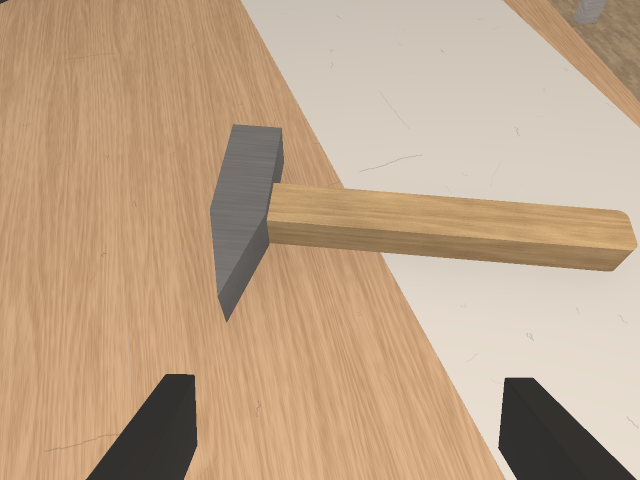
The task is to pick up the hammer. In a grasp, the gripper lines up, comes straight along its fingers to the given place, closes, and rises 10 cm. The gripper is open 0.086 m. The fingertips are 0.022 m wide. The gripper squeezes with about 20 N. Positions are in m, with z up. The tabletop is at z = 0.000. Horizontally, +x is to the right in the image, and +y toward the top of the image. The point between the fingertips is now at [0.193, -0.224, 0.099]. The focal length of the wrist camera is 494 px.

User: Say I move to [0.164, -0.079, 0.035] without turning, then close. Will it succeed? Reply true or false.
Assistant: true
